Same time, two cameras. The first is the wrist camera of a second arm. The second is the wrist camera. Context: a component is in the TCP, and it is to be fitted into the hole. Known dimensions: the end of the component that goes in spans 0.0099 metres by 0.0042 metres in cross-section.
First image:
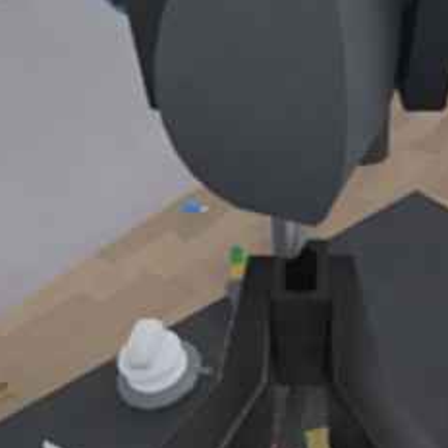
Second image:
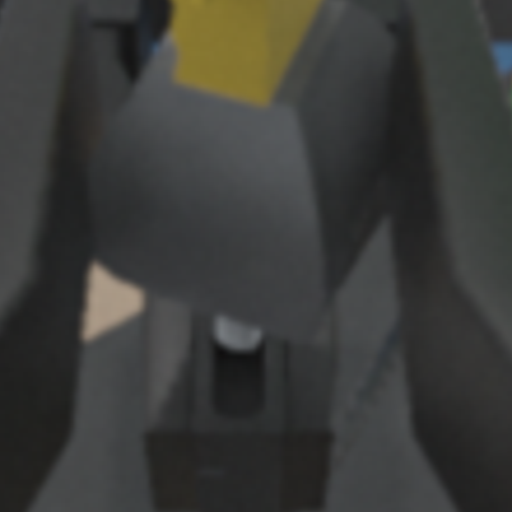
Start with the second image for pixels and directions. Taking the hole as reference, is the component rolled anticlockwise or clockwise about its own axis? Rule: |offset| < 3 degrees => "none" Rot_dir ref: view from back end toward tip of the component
Clockwise
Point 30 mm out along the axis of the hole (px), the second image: (238, 176)
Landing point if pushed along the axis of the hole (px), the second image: (250, 348)
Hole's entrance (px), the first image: (300, 267)
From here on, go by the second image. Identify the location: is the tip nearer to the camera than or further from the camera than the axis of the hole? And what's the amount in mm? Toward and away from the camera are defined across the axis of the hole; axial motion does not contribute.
2 mm further
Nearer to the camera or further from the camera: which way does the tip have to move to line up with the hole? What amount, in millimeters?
2 mm nearer
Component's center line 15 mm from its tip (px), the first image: (292, 143)
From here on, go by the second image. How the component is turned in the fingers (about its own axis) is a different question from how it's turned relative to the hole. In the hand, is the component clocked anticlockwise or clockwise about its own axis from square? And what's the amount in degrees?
21 degrees clockwise
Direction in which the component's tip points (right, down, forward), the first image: [0.00, 0.69, 0.73]
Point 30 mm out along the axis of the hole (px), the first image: (301, 76)
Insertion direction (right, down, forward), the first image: [0.00, 0.69, 0.73]
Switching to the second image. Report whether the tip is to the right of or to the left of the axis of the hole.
Right
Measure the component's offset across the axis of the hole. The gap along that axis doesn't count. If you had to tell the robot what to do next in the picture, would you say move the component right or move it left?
I'd say move it left.
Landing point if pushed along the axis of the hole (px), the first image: (293, 274)
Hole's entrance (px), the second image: (239, 364)
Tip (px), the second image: (250, 308)
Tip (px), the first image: (293, 237)
